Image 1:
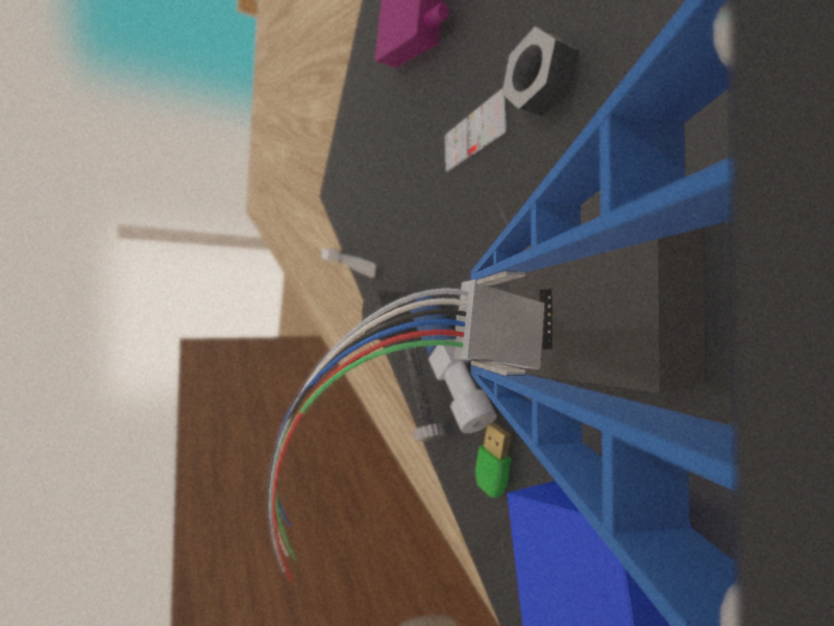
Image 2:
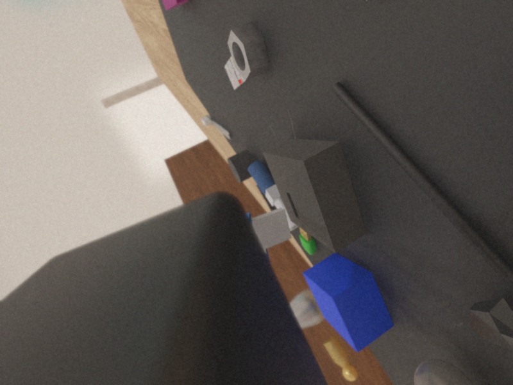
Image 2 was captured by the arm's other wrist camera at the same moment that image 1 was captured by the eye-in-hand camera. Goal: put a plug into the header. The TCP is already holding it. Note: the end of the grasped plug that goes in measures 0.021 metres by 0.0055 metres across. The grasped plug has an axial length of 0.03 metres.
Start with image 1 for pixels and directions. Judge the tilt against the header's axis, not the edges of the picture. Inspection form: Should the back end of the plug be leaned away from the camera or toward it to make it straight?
The back end should be leaned 2.4° away from the camera.

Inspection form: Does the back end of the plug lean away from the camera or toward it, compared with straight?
The back end leans 2.4° toward the camera.

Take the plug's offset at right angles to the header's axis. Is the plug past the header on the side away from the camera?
No

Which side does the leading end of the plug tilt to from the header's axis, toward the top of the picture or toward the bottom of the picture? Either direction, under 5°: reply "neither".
down
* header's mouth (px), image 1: (545, 319)
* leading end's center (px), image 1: (536, 336)
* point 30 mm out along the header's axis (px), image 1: (476, 318)
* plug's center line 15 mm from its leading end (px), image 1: (502, 328)
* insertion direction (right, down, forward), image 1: [0.88, 0.01, 0.48]
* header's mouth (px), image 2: (292, 205)
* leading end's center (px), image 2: (286, 222)
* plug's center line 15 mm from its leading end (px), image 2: (266, 230)
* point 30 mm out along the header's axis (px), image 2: (255, 227)
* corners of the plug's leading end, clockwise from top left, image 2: (281, 207), (284, 209), (291, 238), (287, 235)
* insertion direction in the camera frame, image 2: [0.86, -0.47, 0.18]
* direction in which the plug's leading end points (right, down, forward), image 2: [0.91, -0.31, 0.28]
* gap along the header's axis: 11 mm
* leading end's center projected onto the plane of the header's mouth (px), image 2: (299, 215)
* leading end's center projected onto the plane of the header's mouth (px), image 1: (559, 335)
